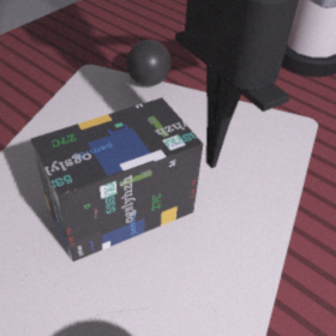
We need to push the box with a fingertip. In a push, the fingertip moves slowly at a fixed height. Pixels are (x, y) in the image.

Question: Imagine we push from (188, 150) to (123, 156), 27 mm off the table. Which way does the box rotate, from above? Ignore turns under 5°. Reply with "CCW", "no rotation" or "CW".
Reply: CCW
